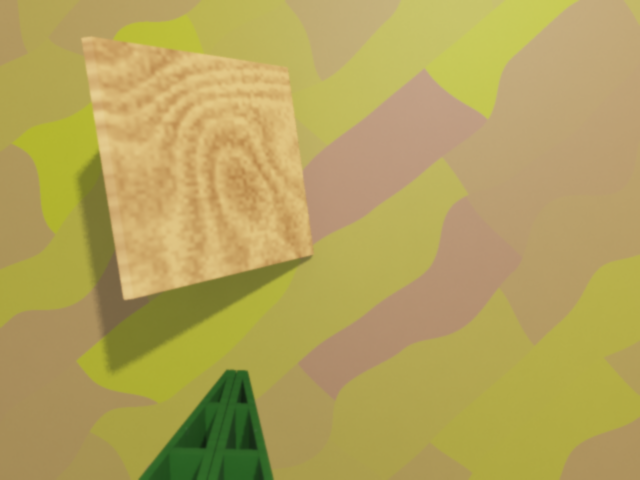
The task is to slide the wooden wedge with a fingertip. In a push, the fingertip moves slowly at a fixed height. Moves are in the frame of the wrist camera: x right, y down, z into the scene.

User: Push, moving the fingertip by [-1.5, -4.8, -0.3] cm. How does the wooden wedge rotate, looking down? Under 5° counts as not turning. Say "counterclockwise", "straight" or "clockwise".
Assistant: clockwise
